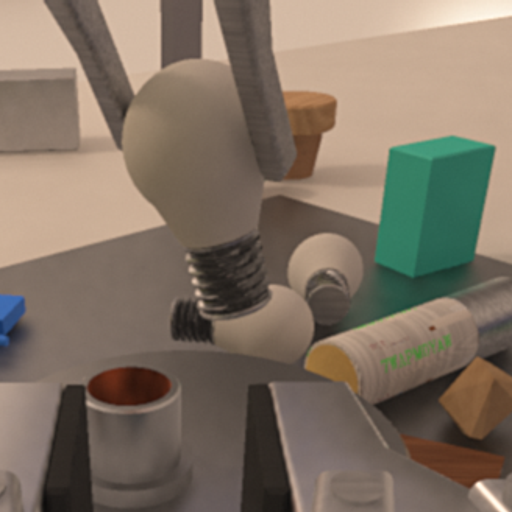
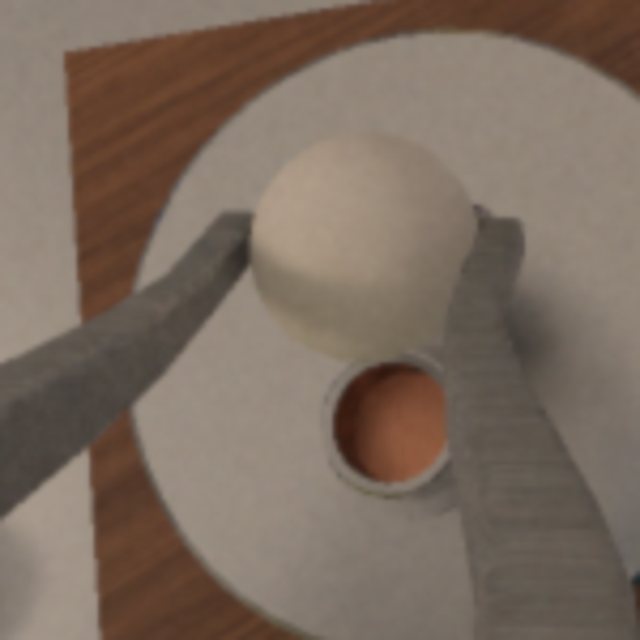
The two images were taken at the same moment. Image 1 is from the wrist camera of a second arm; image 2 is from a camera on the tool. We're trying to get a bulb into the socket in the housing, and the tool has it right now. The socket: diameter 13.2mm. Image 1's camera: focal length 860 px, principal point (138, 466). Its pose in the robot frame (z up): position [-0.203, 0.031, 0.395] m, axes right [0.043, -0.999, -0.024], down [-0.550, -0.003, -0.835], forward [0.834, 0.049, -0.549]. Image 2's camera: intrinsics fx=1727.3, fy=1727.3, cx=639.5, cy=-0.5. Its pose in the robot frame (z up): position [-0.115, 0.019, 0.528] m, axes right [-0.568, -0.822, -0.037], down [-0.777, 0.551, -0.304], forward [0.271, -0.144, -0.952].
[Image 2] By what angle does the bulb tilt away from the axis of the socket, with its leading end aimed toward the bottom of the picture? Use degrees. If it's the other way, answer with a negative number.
-6.8

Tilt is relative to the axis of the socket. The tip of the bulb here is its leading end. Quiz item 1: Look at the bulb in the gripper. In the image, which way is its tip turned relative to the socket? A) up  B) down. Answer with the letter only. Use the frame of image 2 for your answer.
A

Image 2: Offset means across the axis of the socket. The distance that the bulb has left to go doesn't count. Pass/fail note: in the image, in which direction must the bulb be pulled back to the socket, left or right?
Left

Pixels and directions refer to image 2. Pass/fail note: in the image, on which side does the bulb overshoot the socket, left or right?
Right

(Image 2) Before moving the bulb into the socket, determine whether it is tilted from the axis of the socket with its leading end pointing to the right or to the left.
right

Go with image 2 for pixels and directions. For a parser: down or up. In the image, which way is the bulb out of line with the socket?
up
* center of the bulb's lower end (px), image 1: (235, 305)
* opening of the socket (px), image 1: (129, 385)
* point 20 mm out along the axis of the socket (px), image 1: (124, 261)
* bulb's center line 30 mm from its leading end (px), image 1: (189, 108)
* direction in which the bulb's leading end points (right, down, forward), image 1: [0.27, 0.82, 0.50]
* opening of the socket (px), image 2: (391, 421)
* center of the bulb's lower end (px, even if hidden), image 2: (461, 256)
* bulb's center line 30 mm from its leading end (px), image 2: (345, 243)
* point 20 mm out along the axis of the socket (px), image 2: (356, 407)
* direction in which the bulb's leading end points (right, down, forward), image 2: [0.26, 0.18, 0.95]
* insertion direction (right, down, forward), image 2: [0.04, 0.30, 0.95]
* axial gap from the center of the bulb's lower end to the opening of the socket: 9.5 mm
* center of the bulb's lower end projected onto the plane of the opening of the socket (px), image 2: (473, 270)
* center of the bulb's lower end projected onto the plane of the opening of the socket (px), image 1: (233, 359)
